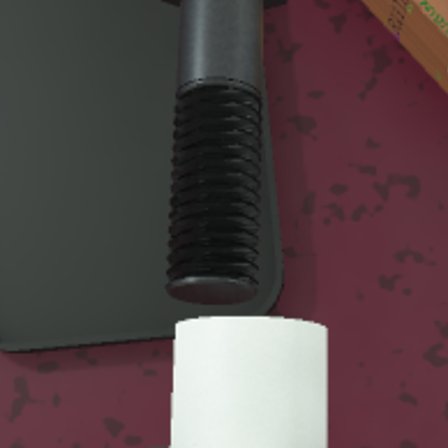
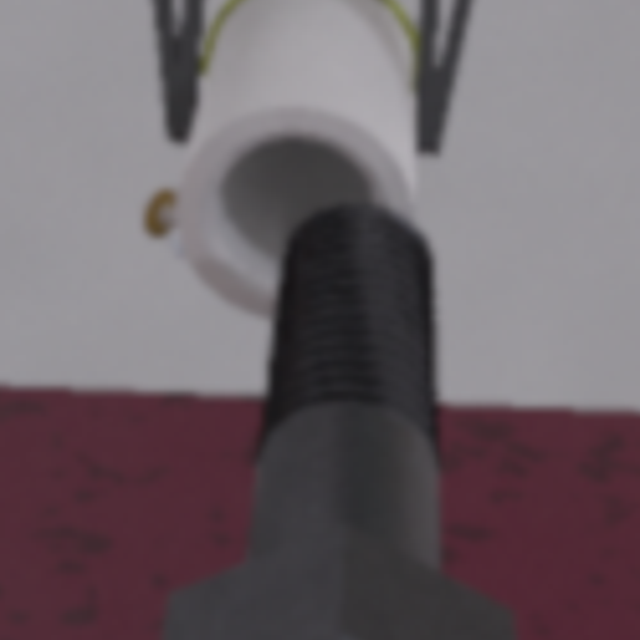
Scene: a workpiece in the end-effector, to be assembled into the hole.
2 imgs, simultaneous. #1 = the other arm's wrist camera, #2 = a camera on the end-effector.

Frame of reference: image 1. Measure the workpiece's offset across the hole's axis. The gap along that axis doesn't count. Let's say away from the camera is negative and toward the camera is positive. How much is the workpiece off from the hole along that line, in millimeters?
-3.1 mm
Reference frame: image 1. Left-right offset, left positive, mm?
8.3 mm
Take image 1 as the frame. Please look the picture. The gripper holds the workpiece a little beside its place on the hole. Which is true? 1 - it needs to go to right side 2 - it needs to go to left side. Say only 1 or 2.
1
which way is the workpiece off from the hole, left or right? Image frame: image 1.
left
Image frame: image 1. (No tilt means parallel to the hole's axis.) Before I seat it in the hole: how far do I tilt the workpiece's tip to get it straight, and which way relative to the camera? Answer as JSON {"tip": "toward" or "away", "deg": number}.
{"tip": "away", "deg": 4}
